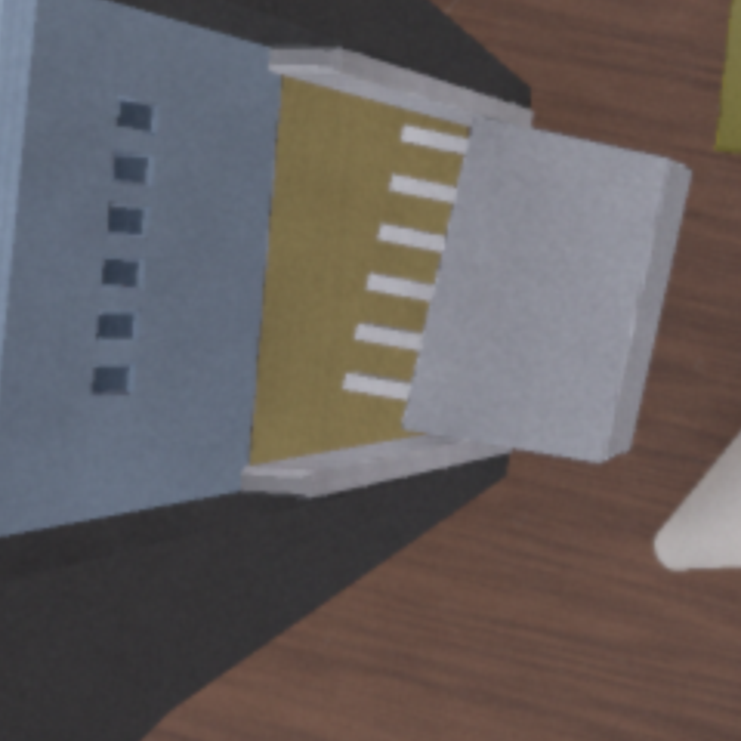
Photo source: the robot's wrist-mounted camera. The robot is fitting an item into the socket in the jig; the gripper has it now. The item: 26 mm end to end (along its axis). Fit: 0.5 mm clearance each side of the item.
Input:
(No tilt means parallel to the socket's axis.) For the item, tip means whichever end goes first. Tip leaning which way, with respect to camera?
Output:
Toward the camera.
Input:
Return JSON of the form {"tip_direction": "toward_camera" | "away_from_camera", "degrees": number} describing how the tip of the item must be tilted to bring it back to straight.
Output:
{"tip_direction": "away_from_camera", "degrees": 11}
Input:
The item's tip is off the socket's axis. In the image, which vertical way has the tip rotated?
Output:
Up
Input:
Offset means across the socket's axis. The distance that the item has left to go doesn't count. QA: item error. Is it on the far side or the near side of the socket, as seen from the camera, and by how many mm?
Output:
Far side, 5 mm
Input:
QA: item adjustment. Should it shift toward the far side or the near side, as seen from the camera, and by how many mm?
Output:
Near side, 5 mm
